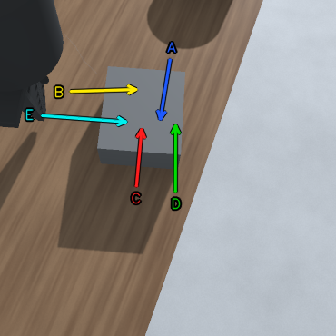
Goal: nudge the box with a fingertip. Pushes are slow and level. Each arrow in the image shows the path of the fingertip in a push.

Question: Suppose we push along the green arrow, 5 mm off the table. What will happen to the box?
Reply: It slides, and turns counterclockwise by about 35° (seen from above).
